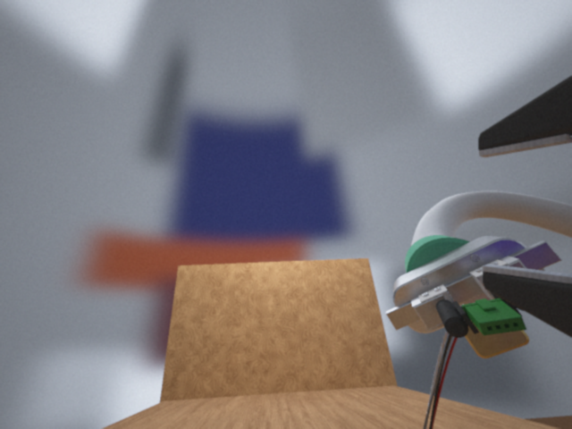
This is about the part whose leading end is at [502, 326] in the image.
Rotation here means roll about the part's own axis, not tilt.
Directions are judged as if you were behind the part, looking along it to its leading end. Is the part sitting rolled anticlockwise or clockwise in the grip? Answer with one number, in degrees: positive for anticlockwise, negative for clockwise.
14
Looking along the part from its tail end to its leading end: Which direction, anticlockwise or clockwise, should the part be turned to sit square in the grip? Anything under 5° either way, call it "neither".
clockwise
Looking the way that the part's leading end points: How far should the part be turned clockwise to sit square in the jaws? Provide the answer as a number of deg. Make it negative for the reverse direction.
14
